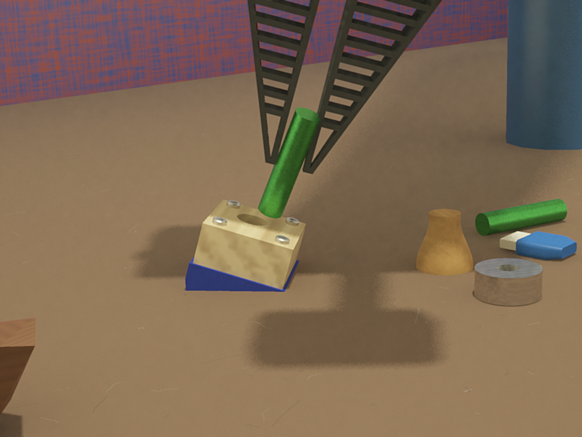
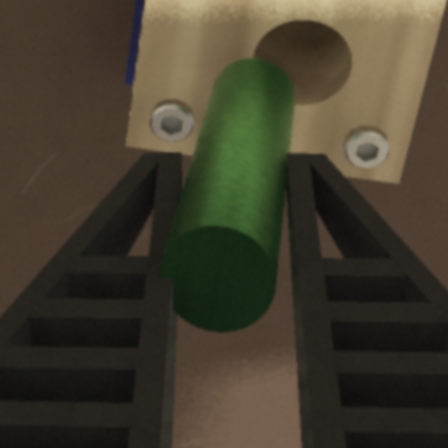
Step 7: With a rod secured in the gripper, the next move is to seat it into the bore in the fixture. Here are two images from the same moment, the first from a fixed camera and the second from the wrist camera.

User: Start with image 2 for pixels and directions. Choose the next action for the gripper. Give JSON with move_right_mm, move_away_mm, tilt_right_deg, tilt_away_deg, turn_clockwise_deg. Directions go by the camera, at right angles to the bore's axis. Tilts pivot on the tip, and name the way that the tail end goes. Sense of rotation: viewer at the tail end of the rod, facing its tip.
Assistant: {"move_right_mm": 6.4, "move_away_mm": -1.7, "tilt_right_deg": 4, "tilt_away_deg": 13, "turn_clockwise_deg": 0}
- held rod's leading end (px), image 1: [270, 211]
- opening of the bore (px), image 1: [252, 219]
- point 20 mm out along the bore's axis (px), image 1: [264, 173]
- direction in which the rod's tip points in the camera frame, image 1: [-0.33, 0.82, 0.47]
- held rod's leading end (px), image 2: [253, 98]
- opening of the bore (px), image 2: [302, 63]
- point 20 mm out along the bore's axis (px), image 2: [312, 156]
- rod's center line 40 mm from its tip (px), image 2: [223, 250]
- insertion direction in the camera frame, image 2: [0.06, -0.42, 0.90]
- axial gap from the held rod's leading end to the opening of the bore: 4.7 mm
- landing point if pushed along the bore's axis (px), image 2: [252, 77]
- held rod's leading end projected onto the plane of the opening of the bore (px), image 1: [267, 221]
